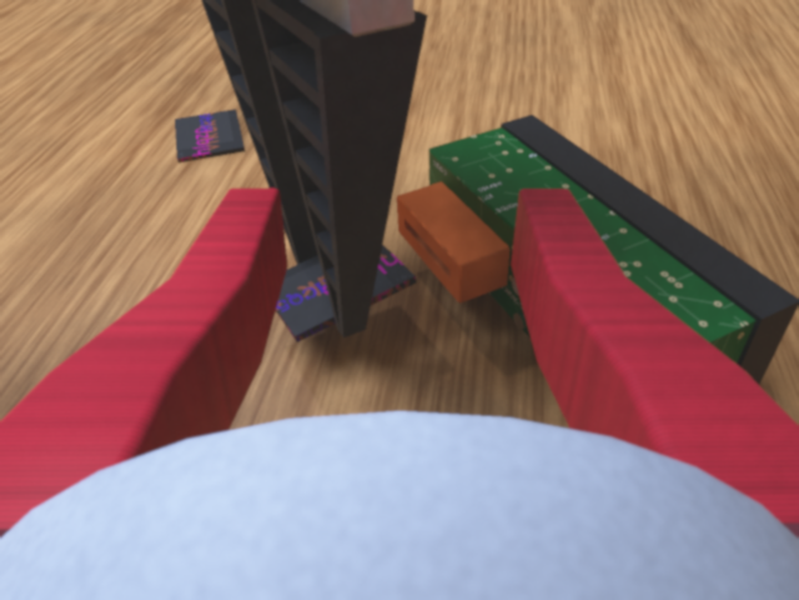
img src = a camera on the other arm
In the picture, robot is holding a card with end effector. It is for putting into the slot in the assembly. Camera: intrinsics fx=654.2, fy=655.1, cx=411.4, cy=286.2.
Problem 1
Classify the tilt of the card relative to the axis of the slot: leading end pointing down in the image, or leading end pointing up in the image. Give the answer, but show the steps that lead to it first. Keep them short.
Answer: Leading end at (392, 255)
30 mm back along its center line: (284, 307)
If it were straight, that would be at (279, 294)
The difference has a component of 13.6 px down in the image
At about 4.21 px/mm, that's 13.6 / 4.21 = 3.2 mm
Its tail end leans asin(3.2 / 30) = 6° that way, so its leading end points up in the image
Final answer: up

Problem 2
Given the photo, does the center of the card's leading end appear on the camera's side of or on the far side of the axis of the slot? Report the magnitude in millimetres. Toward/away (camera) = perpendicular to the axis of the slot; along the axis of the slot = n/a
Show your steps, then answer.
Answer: Leading end at (392, 255), slot at (426, 247)
Gap along the axis ≈ 9.6 mm
Pushed straight in, it lands at (426, 243)
Its miss has a component of 1.0 px towards the camera
Scale that way ≈ 1.4 px/mm
Offset = 1.0 / 1.4 = 0.7 mm
Final answer: camera's side, 0.7 mm

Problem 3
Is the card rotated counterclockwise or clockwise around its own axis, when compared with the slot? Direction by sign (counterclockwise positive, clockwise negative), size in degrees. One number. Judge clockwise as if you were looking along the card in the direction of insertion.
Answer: 4
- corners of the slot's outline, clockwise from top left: (404, 218), (450, 270), (449, 279), (404, 227)
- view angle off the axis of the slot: 69°
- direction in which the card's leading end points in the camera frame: [0.85, -0.43, 0.30]
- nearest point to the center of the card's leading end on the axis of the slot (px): (392, 259)
